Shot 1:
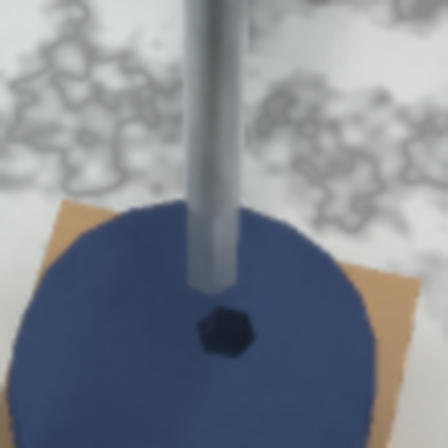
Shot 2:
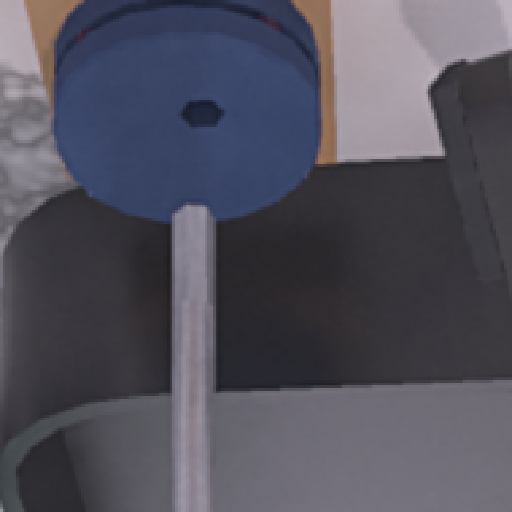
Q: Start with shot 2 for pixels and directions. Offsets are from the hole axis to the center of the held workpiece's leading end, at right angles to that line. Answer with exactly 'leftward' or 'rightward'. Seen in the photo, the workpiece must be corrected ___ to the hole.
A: rightward
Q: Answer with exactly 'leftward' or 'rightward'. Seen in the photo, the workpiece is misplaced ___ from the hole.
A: leftward
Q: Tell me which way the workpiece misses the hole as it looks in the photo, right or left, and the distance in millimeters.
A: Left, 1 millimeter
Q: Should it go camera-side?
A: Yes.
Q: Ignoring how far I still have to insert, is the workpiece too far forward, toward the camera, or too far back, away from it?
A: It's too far back.
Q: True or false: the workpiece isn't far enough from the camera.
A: False
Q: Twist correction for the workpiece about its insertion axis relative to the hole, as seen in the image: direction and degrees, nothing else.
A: counterclockwise 14°
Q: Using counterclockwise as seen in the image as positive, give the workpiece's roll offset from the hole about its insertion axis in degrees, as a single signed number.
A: -14
